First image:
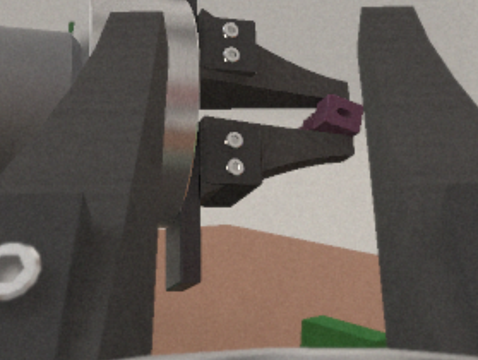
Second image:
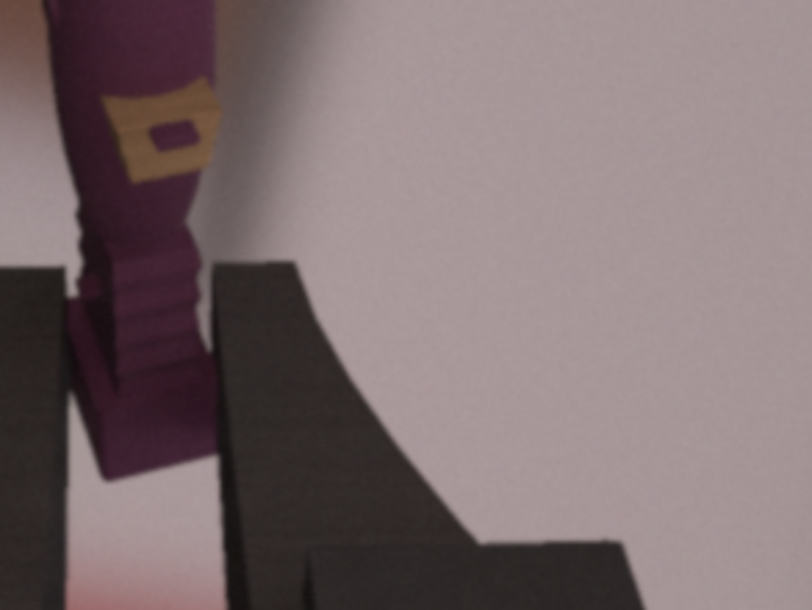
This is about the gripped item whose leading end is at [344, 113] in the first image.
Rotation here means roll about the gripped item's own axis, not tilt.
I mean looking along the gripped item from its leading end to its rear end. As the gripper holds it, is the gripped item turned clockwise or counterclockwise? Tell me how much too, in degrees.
clockwise, 15.6°
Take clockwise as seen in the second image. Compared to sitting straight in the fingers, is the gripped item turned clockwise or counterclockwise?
counterclockwise
